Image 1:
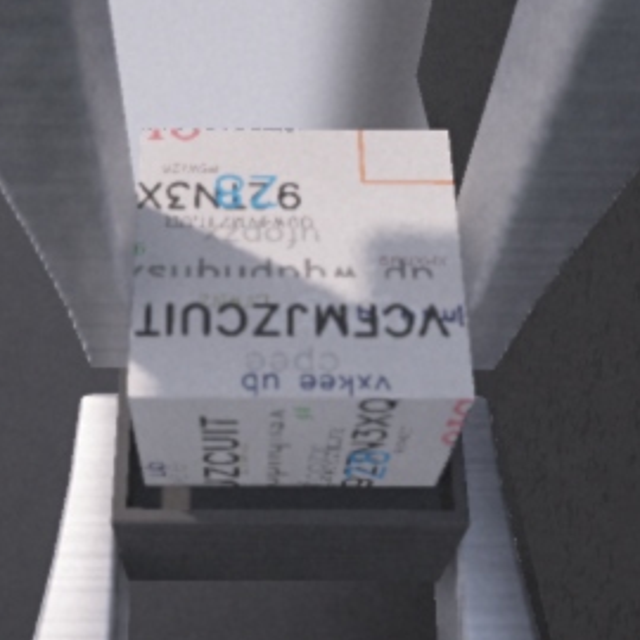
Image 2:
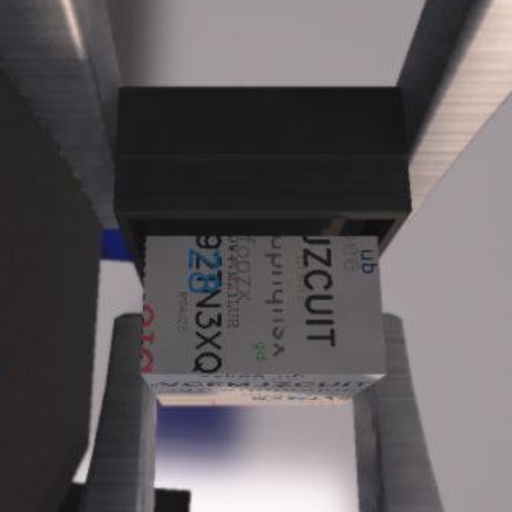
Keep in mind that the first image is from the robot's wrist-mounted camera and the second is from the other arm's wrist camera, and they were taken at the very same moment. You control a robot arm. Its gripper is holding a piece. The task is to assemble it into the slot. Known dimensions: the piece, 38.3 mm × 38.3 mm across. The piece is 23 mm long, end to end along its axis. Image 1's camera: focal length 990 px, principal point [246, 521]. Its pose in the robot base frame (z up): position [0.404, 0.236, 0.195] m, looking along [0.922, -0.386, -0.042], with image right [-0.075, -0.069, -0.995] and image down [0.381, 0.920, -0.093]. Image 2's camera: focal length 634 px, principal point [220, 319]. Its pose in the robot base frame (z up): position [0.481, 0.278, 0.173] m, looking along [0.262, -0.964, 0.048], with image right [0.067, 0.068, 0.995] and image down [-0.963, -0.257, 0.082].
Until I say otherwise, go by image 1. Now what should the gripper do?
It's lined up and straight, so slide it straight in.
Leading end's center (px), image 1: [288, 360]
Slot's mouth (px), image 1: [288, 367]
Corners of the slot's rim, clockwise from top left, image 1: [139, 240], [431, 242], [455, 510], [125, 508]
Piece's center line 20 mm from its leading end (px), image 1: [296, 271]
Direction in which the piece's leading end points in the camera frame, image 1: [-0.01, 0.39, 0.92]
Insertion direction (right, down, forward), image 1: [-0.01, 0.39, 0.92]
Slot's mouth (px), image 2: [254, 264]
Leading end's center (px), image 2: [254, 273]
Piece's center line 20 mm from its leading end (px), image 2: [256, 375]
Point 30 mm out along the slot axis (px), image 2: [257, 419]
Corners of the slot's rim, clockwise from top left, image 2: [126, 218], [397, 218], [345, 297], [154, 297]
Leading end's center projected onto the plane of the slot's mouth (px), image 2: [254, 264]
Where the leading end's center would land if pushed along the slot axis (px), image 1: [288, 367]
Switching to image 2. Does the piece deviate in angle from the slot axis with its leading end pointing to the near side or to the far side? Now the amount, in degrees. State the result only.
0°
